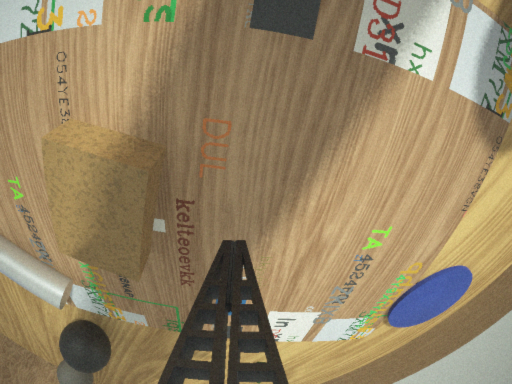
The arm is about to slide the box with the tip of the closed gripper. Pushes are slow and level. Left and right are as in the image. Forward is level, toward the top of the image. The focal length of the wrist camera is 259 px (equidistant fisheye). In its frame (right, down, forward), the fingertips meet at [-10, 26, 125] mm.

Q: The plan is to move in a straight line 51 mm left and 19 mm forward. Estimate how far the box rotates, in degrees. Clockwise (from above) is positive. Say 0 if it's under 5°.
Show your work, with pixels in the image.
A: The push goes from [234, 245] to [128, 214].
In the image, it goes mostly left.
The center of mass is at [101, 206].
The push's line passes through the center of mass.
Pushing left, through the center of mass, slides it with almost no turn.
Answer: 0

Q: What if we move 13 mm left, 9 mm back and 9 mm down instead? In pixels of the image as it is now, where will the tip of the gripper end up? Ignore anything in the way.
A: [212, 245]

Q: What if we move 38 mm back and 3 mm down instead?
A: [238, 287]

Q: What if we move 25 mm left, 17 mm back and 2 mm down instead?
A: [190, 264]
